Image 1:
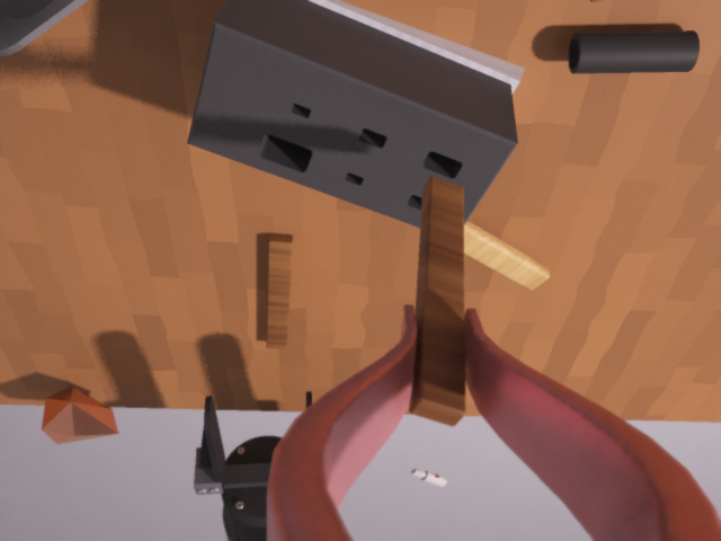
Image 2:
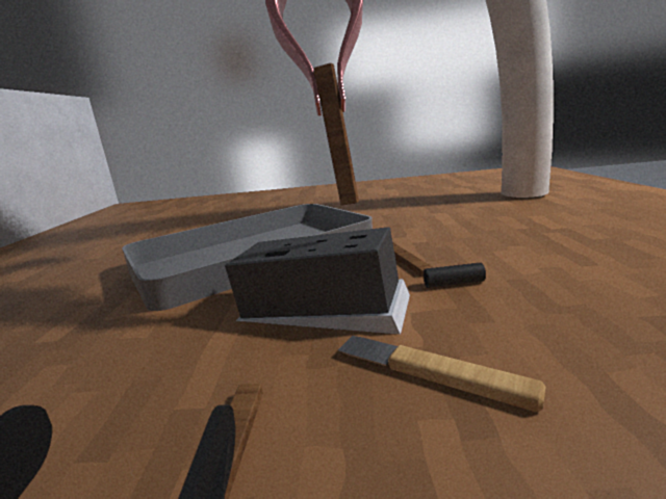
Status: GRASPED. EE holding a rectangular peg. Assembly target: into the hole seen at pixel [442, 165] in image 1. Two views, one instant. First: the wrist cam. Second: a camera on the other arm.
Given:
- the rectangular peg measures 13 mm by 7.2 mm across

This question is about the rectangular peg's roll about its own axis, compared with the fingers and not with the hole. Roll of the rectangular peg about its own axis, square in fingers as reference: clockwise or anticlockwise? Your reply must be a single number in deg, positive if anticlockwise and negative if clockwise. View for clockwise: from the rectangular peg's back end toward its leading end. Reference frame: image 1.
-18.8

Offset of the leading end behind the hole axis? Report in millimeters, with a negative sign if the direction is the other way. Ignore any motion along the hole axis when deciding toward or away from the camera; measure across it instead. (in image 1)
-7.3

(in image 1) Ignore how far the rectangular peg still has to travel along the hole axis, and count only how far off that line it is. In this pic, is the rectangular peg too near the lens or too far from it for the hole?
Too near

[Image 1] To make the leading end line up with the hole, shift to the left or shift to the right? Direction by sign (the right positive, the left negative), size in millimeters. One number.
-0.4

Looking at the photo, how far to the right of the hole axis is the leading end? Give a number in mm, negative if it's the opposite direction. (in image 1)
0.4

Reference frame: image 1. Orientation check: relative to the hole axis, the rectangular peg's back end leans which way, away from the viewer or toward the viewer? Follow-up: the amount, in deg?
0.0 degrees
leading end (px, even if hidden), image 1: [443, 187]
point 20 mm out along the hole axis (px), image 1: [441, 196]
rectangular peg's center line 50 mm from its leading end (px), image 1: [440, 288]
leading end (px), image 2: [350, 203]
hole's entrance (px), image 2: [357, 237]
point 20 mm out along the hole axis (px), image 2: [352, 211]
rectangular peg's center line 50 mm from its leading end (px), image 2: [336, 133]
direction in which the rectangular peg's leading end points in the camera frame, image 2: [0.20, 0.94, 0.29]
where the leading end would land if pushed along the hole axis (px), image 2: [355, 234]
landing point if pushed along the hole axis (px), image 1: [443, 149]
